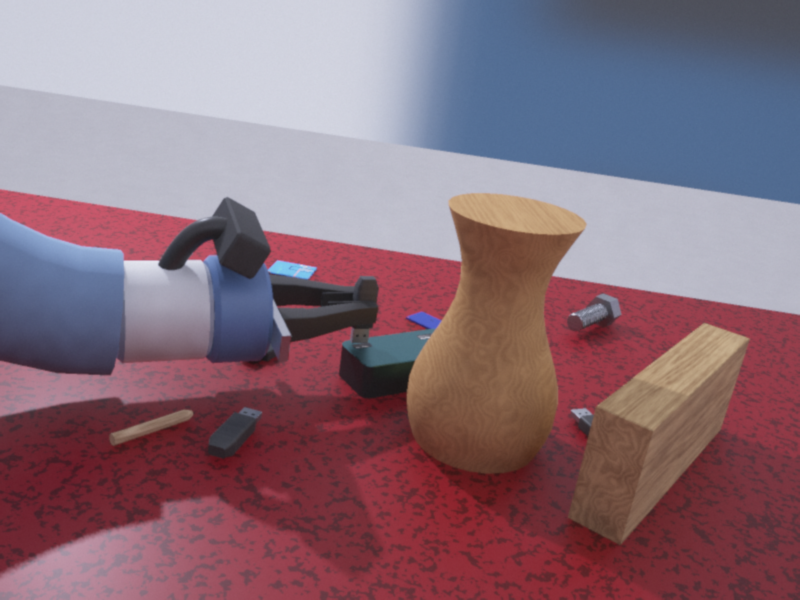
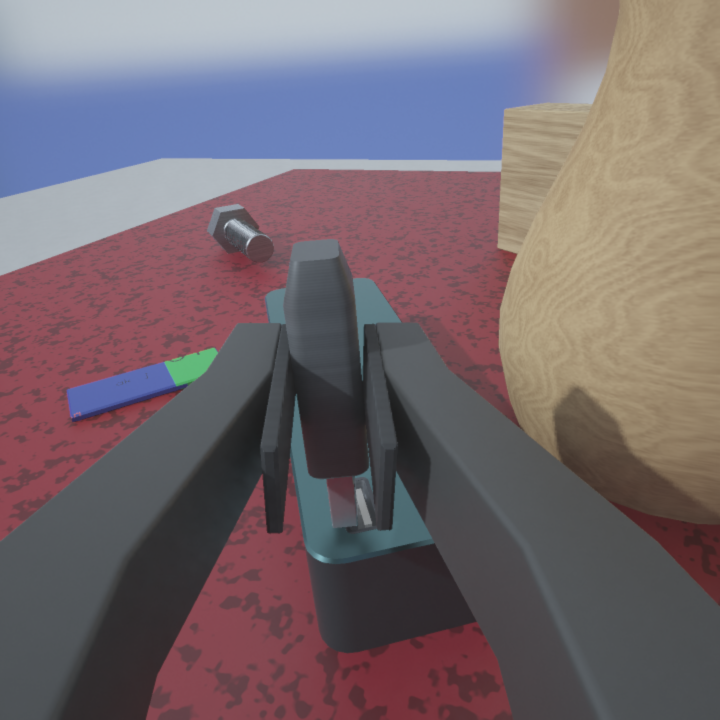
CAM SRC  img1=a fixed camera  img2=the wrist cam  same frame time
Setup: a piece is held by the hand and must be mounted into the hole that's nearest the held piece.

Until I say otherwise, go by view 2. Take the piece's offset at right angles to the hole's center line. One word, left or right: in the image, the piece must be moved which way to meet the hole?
right
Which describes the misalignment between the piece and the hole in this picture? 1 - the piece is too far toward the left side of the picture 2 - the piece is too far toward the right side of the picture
1
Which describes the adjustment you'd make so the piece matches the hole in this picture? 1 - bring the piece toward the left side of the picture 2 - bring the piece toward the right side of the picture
2
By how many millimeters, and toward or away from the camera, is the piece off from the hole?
1.7 mm toward the camera.
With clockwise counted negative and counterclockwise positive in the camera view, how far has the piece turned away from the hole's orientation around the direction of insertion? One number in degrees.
-9°
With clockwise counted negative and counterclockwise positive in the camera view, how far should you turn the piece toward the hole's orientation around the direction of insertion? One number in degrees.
+9°
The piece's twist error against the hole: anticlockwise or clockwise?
The twist error is clockwise.
